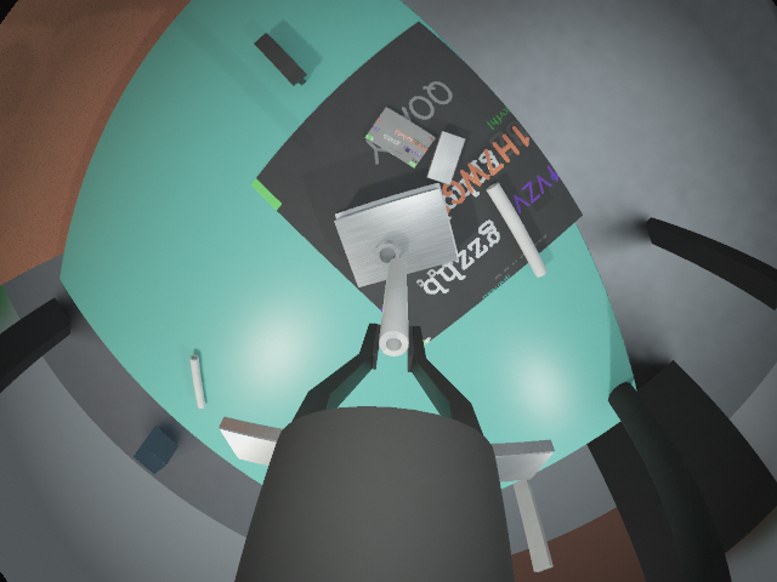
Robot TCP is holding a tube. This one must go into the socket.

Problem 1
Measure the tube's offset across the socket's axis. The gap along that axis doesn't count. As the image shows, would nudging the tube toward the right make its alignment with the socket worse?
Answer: Yes

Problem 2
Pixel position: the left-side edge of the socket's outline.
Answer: [379, 254]

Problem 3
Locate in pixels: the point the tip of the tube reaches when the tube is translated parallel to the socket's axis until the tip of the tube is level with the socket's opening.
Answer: [398, 256]

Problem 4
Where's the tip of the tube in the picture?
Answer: [397, 266]

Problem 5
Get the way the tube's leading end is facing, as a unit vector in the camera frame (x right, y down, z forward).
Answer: [0.02, -0.43, 0.90]

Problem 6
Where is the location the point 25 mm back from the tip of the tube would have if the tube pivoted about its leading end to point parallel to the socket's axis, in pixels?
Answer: [396, 276]

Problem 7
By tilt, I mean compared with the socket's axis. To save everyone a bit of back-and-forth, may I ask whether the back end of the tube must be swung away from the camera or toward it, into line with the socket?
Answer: Toward

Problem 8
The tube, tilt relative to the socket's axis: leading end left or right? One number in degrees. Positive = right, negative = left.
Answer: -1.0

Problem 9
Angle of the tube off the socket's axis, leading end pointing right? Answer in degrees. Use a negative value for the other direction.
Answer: -1.0

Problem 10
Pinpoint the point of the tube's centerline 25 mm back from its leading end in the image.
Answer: [396, 277]

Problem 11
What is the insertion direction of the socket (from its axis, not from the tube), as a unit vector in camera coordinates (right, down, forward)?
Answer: [0.03, -0.41, 0.91]

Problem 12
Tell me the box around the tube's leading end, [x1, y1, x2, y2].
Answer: [388, 257, 406, 274]

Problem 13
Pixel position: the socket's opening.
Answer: [387, 255]
